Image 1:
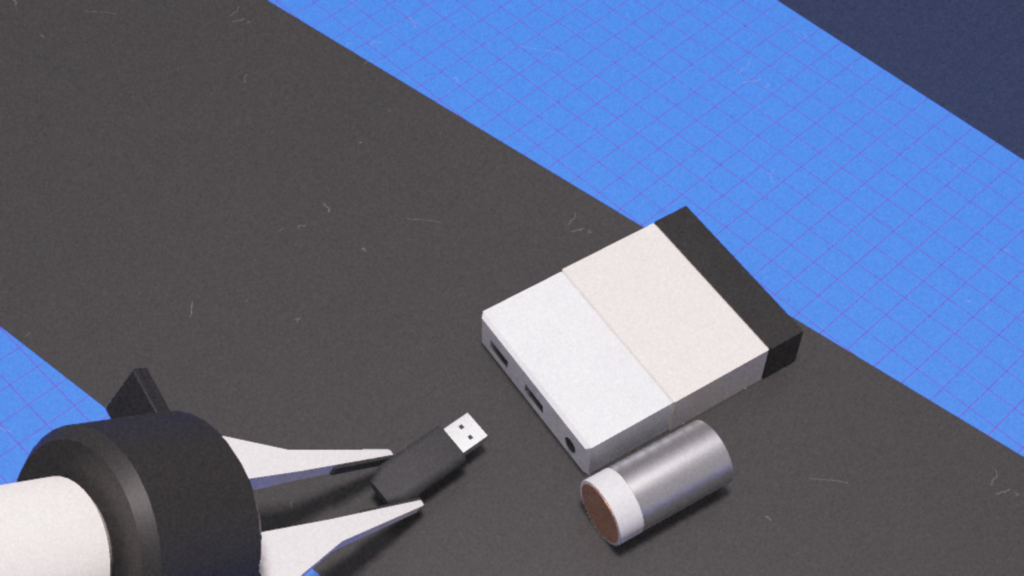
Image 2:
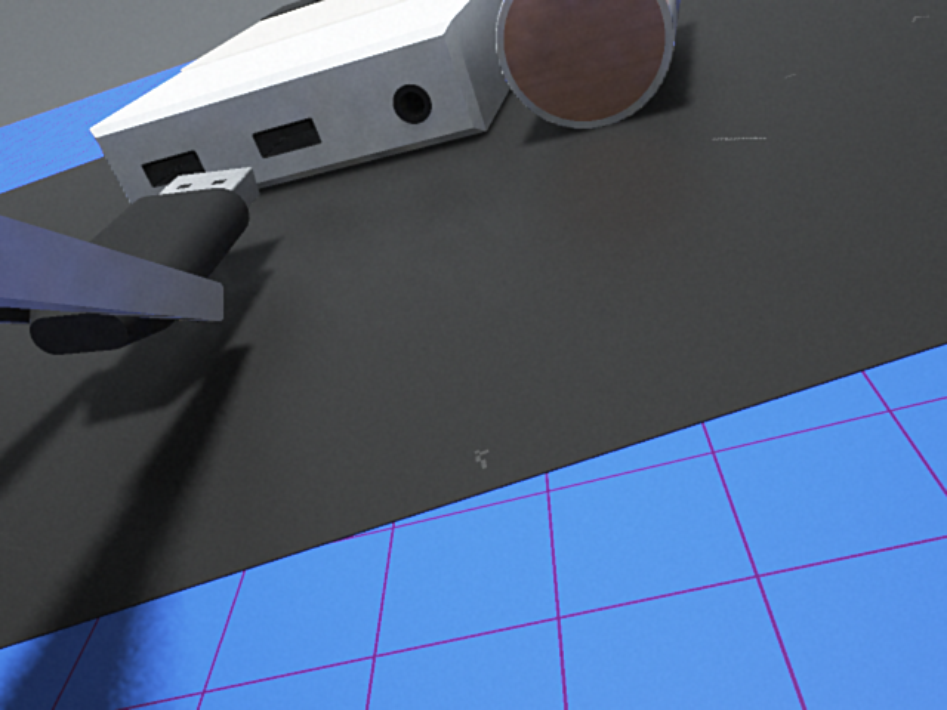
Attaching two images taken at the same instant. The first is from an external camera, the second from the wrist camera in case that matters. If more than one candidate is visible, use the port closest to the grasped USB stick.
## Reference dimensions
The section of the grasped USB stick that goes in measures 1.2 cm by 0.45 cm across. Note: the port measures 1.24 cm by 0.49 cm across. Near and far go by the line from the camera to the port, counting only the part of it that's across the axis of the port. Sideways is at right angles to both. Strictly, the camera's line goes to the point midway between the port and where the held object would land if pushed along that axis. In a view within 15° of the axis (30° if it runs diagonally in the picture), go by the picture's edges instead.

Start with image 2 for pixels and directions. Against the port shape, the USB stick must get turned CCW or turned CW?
CCW
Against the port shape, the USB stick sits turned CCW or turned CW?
CW
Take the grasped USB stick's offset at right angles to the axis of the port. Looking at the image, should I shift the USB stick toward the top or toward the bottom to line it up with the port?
Shift it toward the bottom of the image.
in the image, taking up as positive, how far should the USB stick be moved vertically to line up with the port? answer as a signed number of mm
-2 mm
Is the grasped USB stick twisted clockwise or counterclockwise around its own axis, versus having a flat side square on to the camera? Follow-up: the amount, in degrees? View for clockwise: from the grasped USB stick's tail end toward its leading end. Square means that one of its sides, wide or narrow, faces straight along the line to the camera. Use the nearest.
clockwise, 35°
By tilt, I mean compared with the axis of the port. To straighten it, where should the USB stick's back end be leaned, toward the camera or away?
It should be leaned away from the camera.
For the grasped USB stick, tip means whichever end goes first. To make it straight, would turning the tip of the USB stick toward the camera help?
Yes
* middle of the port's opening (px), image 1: (533, 398)
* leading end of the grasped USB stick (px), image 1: (477, 426)
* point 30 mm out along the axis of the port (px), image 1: (466, 434)
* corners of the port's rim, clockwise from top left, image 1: (525, 383), (543, 406), (542, 413), (524, 390)
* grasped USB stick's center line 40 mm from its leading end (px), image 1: (391, 485)
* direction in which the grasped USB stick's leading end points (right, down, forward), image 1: [0.76, -0.50, 0.42]
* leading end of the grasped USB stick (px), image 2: (219, 185)
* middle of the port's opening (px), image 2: (286, 138)
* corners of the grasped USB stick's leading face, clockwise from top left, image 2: (177, 175), (252, 166), (260, 194), (186, 203)
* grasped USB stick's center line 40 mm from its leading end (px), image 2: (102, 308)
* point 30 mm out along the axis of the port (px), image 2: (211, 208)
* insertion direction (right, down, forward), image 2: [0.20, -0.55, 0.81]
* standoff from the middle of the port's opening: 26 mm
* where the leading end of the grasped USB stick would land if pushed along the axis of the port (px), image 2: (282, 128)
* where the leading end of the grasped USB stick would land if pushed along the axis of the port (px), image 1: (534, 395)
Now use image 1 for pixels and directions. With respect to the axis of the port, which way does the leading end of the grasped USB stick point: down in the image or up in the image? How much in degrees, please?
up, 6°
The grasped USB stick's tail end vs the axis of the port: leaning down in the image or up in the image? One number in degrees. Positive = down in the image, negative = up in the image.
6
